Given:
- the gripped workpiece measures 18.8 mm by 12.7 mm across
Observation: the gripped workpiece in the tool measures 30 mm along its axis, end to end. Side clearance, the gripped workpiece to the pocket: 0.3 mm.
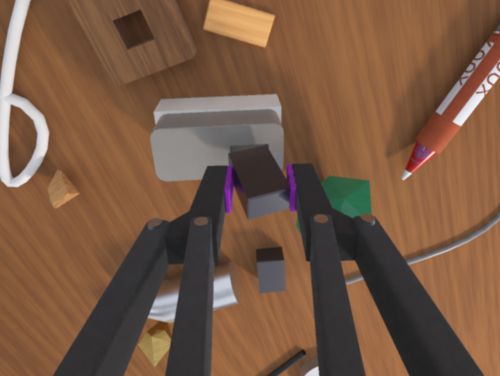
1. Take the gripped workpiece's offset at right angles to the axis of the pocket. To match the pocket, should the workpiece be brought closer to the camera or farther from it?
Farther
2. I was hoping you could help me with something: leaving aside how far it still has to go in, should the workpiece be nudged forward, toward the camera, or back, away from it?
back
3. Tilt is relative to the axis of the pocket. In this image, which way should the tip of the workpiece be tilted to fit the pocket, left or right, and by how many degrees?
Right, 15 degrees
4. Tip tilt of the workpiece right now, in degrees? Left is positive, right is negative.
+15°
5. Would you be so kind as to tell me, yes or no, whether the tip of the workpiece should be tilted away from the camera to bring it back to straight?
Yes
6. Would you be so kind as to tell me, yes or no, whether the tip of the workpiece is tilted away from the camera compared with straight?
No
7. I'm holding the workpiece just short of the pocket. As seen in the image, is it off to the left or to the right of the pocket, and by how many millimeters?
To the left, 1 mm
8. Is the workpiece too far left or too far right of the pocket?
left
